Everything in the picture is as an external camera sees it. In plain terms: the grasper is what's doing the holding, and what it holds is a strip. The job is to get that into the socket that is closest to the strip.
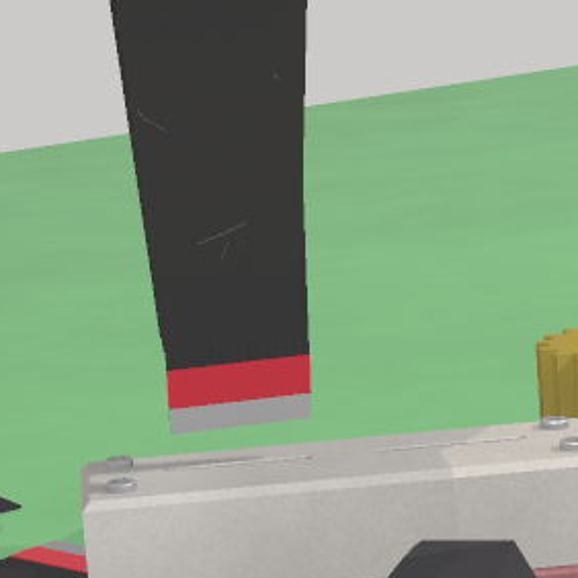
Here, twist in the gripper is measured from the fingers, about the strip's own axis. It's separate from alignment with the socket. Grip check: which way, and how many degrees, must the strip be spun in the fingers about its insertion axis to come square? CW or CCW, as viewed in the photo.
CW 3.8°

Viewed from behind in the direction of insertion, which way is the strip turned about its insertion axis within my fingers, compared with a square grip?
Anticlockwise

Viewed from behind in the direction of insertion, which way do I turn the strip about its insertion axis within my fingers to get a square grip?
Clockwise

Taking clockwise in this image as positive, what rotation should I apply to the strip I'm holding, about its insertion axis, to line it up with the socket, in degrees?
+3.8°

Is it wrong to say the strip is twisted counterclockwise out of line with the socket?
No

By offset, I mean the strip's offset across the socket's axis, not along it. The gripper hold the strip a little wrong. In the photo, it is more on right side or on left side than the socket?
Right side

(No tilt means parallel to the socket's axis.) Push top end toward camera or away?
away
